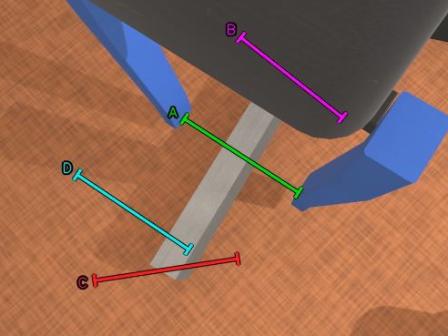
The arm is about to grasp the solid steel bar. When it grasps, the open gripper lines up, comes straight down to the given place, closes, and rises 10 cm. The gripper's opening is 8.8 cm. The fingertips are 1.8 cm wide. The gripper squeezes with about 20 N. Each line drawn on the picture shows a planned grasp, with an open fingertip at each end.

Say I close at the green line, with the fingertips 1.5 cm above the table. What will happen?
It's held firmly, and lifts cleanly.
